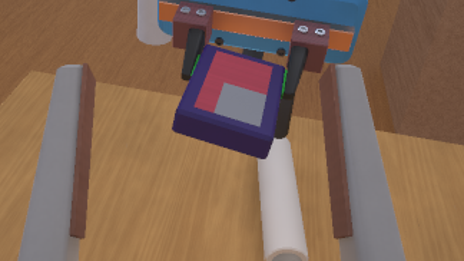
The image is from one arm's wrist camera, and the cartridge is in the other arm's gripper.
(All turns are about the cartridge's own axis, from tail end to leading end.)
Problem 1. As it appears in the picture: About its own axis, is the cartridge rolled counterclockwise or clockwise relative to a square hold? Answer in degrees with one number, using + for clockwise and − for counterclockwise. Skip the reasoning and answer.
7
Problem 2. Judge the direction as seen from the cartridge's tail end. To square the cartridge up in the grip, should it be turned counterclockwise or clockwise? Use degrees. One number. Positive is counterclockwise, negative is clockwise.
-7
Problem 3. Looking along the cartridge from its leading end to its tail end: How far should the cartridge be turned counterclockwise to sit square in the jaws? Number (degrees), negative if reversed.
7
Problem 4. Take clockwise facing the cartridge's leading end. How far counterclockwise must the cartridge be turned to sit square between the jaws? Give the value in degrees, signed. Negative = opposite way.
7
